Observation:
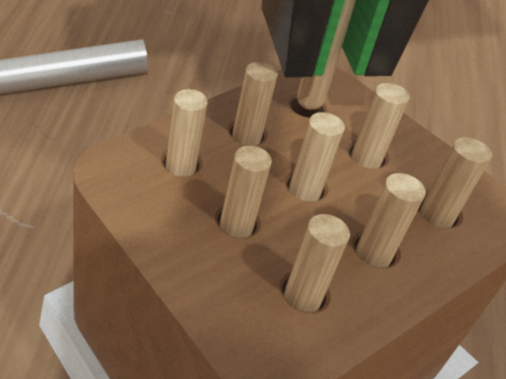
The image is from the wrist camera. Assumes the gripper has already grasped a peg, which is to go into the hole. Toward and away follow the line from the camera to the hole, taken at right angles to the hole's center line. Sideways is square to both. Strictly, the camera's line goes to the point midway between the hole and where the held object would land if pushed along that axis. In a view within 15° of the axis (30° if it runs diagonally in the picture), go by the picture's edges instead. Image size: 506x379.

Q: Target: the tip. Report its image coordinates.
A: [308, 105]
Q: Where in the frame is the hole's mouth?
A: [307, 105]
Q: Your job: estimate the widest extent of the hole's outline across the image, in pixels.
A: 34
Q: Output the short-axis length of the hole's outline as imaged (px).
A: 20
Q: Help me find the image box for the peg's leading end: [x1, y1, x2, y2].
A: [302, 101, 315, 110]
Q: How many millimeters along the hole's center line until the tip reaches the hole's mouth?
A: 0.2 mm
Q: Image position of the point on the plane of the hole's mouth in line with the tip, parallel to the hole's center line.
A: [308, 106]
